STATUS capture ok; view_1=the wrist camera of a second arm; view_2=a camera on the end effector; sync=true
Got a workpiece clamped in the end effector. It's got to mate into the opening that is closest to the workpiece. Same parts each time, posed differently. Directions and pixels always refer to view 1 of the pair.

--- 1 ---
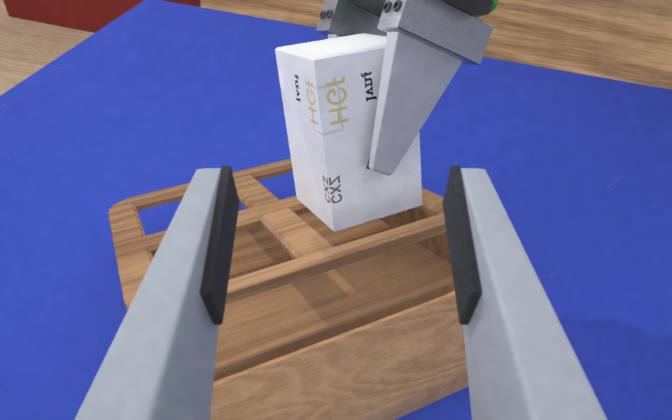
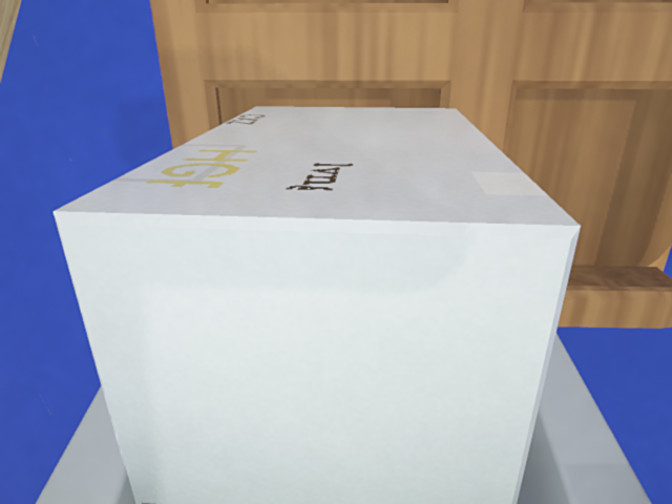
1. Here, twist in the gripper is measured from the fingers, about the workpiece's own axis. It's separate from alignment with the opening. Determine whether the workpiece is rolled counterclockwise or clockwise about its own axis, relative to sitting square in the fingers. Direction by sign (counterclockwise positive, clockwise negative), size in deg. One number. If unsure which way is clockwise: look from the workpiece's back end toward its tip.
0.0
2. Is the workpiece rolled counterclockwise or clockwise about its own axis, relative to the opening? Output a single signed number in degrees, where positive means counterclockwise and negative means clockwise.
0.0
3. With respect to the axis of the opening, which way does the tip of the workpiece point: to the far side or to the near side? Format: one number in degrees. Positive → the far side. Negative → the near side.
+2.6
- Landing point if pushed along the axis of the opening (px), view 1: (357, 205)

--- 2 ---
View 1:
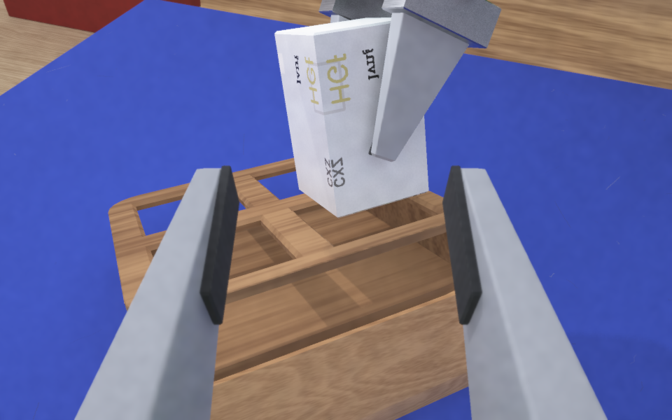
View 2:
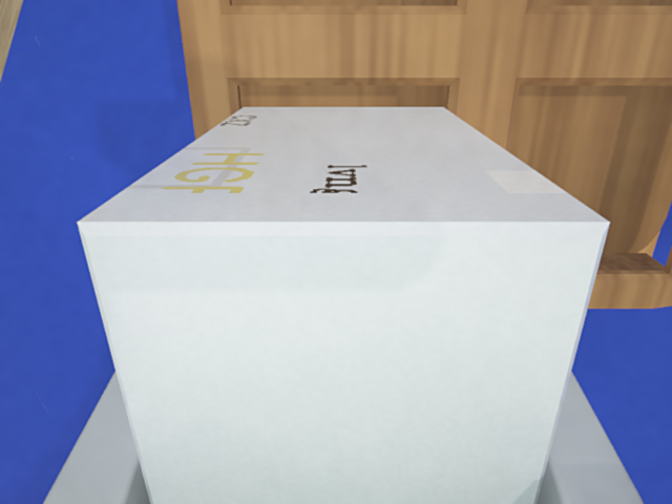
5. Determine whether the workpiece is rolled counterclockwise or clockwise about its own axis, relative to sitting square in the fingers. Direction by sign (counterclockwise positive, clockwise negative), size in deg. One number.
0.0
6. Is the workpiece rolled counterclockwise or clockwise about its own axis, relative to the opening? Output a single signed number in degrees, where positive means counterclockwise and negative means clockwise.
0.0
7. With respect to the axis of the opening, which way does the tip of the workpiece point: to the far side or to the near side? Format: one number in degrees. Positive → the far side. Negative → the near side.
0.0
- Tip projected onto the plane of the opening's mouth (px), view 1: (363, 209)
